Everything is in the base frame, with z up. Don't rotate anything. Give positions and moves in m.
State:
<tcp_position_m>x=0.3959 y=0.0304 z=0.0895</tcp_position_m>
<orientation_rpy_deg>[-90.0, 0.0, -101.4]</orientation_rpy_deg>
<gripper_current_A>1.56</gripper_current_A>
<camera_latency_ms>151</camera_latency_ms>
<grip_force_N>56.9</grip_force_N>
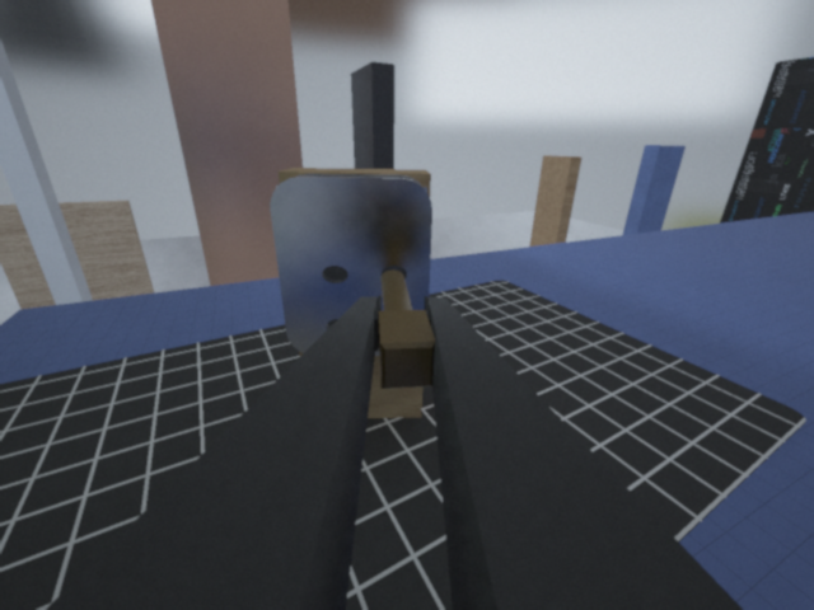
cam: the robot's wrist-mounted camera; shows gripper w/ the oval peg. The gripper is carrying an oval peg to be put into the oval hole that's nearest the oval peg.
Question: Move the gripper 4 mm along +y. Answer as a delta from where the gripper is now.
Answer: x=0.0000 y=0.0040 z=0.0000
